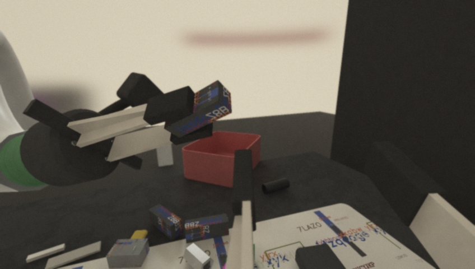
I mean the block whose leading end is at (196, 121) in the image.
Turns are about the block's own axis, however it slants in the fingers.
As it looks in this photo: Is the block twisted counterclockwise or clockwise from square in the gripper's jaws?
Counterclockwise
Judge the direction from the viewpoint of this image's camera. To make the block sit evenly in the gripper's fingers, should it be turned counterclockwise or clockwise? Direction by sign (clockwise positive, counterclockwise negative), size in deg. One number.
12.8
